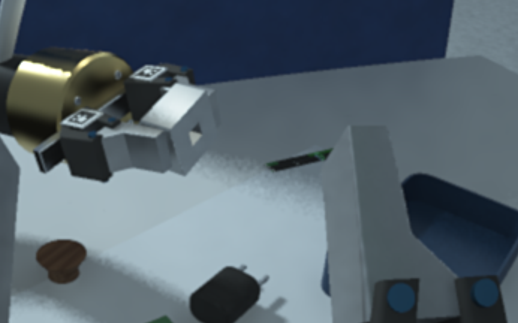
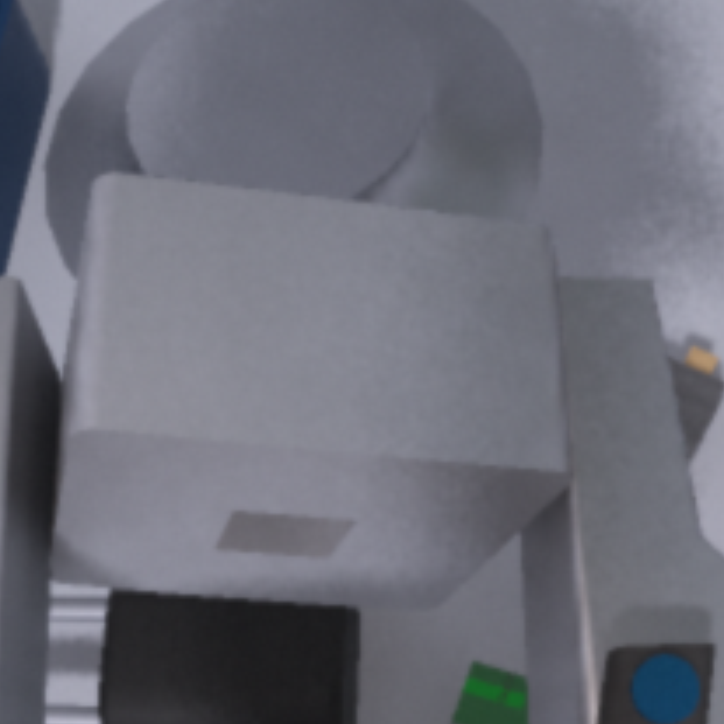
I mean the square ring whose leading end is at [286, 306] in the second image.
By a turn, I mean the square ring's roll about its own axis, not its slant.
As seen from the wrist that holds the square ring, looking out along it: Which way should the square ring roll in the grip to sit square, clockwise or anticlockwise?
anticlockwise

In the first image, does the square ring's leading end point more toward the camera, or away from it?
toward

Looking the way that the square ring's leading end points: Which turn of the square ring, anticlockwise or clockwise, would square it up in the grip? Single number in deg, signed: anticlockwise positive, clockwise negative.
11.7

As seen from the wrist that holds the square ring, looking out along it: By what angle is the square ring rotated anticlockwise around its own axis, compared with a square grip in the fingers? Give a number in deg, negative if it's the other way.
-11.7
